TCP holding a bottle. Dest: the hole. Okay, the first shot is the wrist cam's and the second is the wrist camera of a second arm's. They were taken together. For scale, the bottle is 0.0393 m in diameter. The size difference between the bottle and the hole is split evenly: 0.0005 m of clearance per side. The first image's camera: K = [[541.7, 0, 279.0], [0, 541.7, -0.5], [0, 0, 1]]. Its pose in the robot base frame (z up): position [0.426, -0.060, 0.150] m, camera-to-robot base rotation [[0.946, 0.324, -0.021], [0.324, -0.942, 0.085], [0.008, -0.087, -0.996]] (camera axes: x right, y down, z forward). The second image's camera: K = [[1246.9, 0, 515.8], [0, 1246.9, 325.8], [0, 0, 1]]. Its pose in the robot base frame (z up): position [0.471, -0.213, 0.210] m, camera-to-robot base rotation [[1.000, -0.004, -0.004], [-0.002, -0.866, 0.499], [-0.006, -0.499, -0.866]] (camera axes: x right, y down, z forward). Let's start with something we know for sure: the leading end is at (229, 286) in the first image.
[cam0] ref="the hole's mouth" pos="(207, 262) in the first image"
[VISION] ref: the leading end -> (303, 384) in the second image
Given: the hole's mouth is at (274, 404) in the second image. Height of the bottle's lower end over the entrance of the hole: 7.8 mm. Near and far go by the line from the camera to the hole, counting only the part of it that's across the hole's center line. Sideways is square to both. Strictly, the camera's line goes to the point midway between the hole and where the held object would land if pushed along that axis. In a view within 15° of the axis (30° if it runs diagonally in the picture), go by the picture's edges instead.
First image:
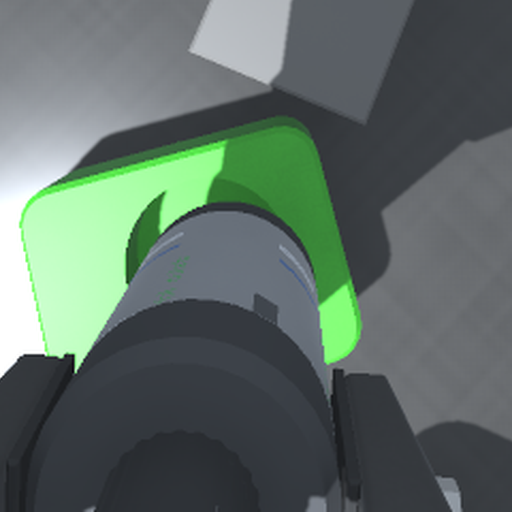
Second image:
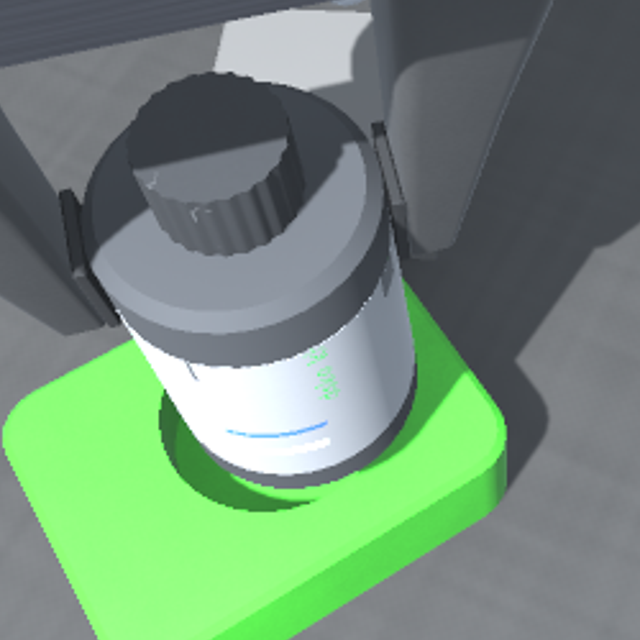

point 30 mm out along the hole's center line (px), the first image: (187, 326)
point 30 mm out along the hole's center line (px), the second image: (240, 318)
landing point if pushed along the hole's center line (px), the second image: (310, 405)
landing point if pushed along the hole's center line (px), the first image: (232, 271)
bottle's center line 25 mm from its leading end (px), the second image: (276, 314)
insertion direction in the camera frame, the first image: [-0.01, 0.09, 1.00]
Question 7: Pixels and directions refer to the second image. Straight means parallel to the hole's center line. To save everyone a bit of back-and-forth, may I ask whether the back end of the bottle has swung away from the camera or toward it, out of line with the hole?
Toward
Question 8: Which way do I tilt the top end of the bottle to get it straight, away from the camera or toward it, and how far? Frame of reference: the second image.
Away from the camera, 2 degrees
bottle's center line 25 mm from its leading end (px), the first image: (215, 351)
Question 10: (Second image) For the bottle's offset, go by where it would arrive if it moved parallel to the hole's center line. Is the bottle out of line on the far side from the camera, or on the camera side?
On the camera side, 3 mm.
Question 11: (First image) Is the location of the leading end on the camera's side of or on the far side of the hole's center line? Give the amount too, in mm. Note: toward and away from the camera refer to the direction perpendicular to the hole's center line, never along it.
far side, 1 mm
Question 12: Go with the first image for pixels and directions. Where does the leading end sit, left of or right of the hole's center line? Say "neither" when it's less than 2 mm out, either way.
right
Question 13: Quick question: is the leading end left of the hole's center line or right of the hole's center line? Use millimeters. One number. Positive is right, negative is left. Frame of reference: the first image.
6
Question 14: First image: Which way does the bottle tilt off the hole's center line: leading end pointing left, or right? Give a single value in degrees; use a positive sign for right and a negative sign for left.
1
